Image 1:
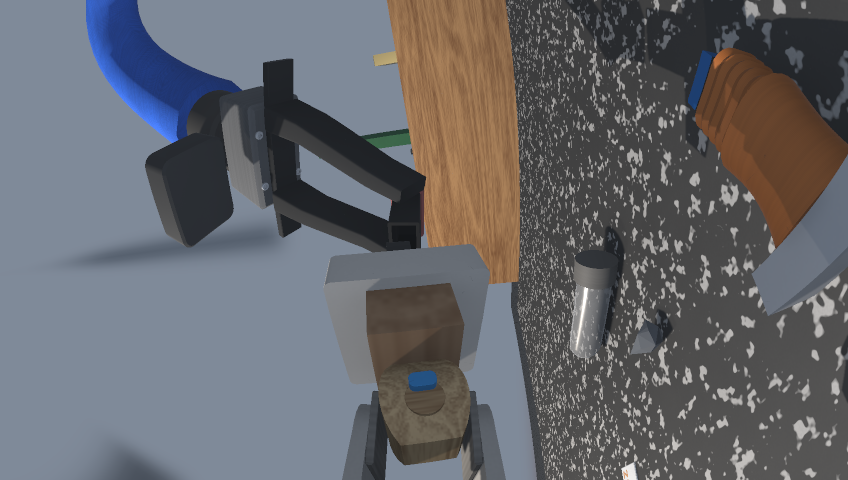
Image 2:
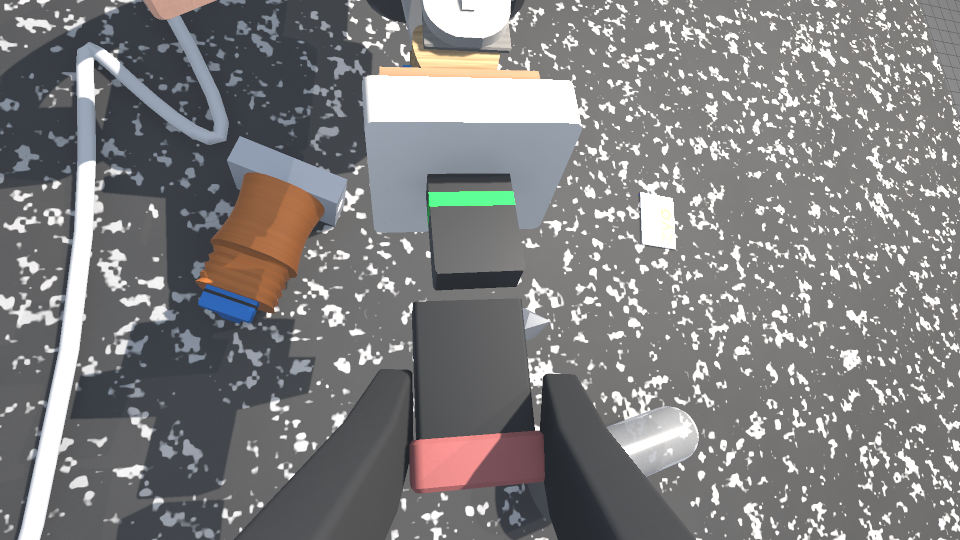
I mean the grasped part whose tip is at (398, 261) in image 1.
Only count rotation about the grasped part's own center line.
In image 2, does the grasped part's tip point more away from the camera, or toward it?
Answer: toward
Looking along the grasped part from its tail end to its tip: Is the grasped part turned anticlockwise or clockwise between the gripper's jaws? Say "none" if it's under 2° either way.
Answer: none
